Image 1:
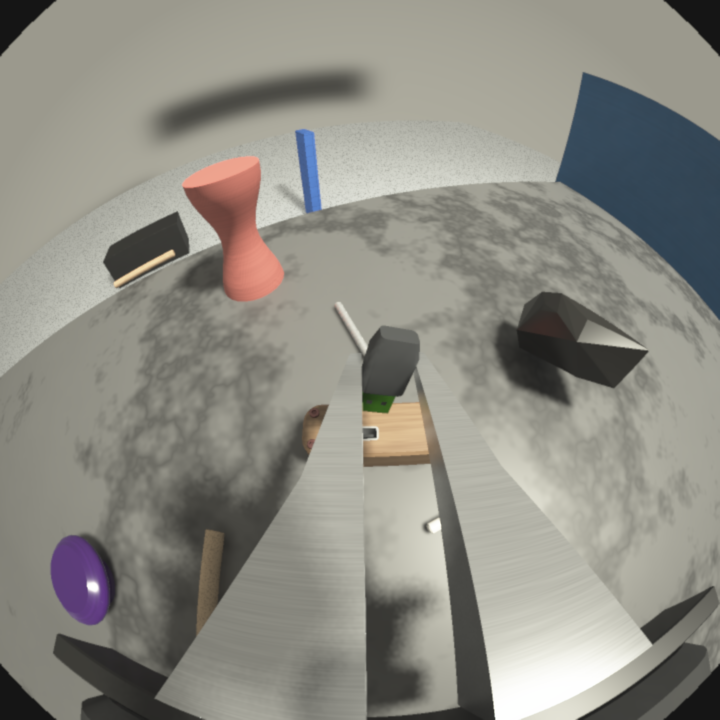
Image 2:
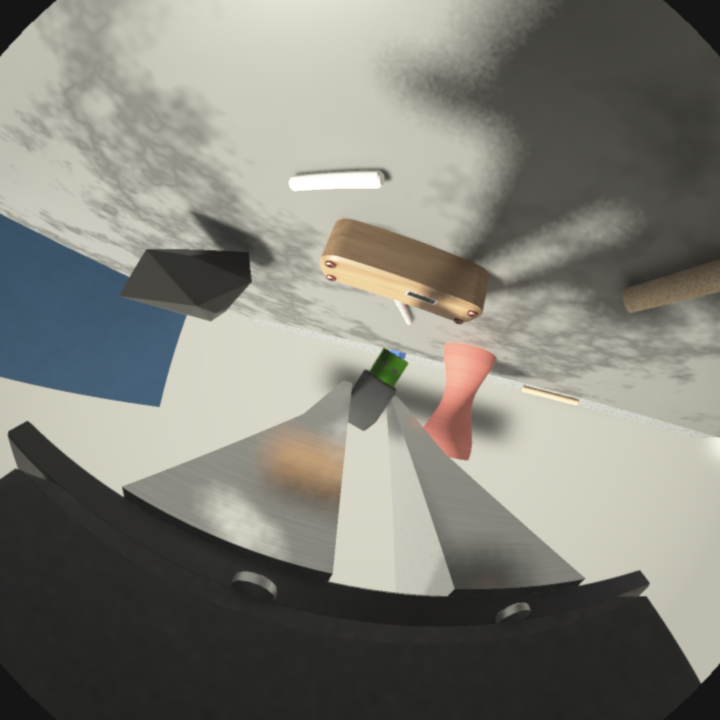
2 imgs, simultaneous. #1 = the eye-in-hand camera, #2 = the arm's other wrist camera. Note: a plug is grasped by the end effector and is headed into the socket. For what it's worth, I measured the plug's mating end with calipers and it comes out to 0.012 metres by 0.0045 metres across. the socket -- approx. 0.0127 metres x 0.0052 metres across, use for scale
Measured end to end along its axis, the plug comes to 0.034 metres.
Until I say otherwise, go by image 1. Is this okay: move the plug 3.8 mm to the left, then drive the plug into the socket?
Not yet. Tilt the plug's tail end 13 degrees to the left and 15 degrees nearer to the camera, pivoting on its tip. Then make that move, and push it straight in.
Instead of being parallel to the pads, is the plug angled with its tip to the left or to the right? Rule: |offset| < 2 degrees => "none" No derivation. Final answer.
left
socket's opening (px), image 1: (362, 433)
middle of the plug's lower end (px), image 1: (372, 408)
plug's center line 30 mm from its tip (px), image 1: (395, 345)
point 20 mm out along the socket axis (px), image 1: (362, 415)
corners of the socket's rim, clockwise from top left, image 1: (348, 428), (376, 427), (377, 438), (348, 439)
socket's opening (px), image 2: (421, 297)
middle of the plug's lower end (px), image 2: (396, 354)
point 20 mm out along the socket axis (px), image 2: (409, 340)
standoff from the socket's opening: 27.4 mm
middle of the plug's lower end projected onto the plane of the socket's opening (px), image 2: (413, 294)
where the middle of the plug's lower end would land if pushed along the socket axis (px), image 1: (371, 433)
